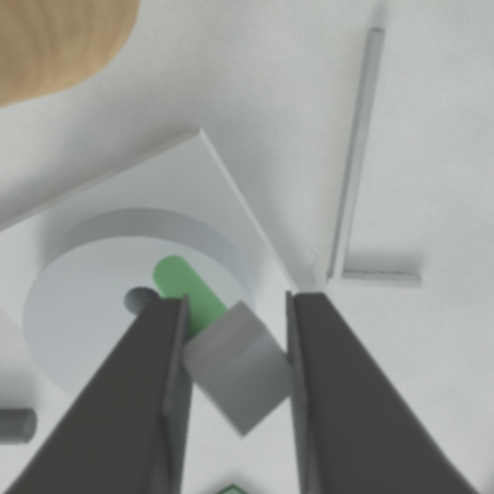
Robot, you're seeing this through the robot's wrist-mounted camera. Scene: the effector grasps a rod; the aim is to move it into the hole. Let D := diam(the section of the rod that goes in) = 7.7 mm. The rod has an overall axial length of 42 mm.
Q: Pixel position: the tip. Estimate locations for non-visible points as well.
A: (170, 272)
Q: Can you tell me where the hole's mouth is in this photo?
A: (143, 301)
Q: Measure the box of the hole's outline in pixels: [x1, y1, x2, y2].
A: [123, 286, 162, 316]
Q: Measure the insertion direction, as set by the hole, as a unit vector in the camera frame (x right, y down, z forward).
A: [-0.03, -0.44, 0.90]
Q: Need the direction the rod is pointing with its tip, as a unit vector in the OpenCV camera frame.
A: [-0.40, -0.17, 0.90]
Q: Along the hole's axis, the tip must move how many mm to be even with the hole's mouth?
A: 3.9 mm
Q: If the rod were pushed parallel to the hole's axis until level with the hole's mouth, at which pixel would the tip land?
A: (172, 260)
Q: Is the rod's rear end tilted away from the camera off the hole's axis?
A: no
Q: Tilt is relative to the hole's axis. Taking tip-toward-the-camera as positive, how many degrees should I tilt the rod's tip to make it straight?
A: 19.3 degrees
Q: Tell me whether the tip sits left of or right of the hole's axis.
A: right
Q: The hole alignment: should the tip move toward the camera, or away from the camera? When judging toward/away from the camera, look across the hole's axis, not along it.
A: away
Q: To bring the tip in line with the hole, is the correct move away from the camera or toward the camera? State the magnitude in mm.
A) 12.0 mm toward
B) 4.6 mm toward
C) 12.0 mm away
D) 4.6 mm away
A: C
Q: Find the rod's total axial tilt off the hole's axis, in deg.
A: 26.1
